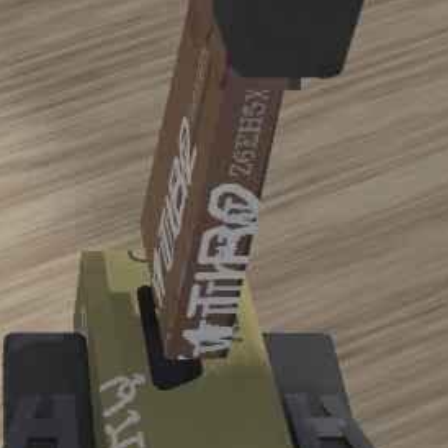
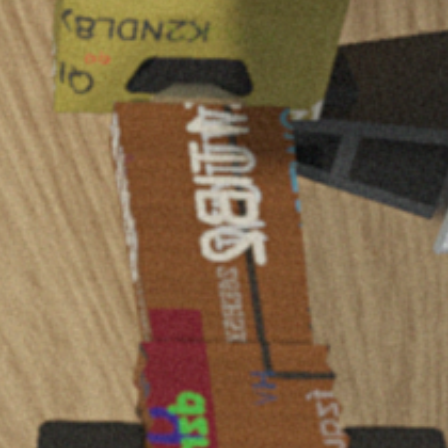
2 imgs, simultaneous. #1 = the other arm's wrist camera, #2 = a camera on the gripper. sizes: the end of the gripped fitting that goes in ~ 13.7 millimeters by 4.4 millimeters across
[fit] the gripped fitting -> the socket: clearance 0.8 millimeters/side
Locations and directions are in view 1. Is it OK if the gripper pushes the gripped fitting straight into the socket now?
Yes. It's lined up and straight, so guide it straight in.
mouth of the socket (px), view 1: [169, 335]
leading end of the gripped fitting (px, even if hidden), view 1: [172, 321]
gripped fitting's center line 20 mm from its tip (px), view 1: [201, 190]
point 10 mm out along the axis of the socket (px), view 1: [183, 275]
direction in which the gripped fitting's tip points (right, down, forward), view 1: [-0.06, 0.73, 0.68]
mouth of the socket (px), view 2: [191, 76]
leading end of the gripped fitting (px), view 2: [193, 90]
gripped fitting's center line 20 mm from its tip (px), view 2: [210, 216]
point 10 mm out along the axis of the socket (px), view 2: [199, 135]
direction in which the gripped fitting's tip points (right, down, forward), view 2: [-0.01, -0.74, 0.67]
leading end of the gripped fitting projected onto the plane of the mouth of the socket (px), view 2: [191, 76]
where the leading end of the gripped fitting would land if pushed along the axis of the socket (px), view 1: [169, 335]
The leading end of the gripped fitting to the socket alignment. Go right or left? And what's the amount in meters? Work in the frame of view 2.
0.0000 m
